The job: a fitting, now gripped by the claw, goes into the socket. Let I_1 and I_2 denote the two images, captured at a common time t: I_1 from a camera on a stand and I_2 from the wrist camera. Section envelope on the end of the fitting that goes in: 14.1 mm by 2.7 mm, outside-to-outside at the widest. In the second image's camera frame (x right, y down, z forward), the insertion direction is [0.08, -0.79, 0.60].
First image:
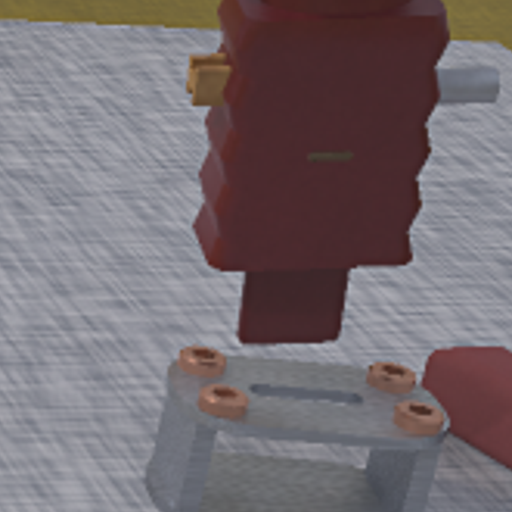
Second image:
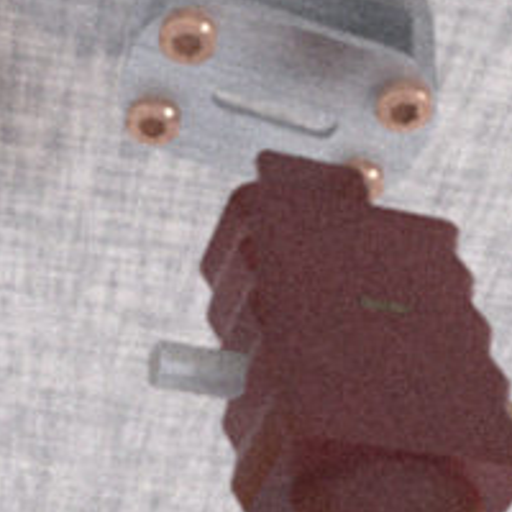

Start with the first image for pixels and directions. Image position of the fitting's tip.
[287, 339]
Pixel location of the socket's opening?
[306, 394]
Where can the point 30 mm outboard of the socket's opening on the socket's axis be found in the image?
[357, 188]
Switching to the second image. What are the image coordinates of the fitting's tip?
[308, 166]
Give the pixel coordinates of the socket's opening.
[276, 111]
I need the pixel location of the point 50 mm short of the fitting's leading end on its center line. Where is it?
[388, 500]
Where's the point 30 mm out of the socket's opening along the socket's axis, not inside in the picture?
[265, 296]
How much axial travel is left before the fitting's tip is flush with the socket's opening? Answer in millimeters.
7.9 mm
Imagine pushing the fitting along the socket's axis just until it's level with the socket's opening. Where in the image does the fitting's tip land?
[310, 122]
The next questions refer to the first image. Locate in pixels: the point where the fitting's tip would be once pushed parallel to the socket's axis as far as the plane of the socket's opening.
[274, 391]
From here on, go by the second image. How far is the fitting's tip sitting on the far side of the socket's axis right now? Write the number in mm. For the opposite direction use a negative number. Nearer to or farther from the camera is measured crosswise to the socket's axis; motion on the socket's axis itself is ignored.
1.6
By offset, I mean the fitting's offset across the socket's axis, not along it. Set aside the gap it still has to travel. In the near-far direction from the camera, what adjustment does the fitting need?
Move it nearer the camera.
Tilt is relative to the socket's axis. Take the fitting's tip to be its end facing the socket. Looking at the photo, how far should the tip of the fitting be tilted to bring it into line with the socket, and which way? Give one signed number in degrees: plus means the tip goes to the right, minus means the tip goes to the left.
10°
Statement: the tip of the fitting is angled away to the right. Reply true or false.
false
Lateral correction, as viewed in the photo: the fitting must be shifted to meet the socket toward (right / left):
Left
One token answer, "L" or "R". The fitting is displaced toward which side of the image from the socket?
R
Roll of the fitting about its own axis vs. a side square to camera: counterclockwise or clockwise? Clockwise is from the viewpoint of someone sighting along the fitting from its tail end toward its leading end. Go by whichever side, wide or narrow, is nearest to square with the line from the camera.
clockwise
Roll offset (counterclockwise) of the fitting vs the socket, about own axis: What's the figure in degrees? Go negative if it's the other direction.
0
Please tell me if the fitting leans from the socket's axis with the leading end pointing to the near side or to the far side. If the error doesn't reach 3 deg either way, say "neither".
far side
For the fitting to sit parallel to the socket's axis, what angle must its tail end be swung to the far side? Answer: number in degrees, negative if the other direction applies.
5
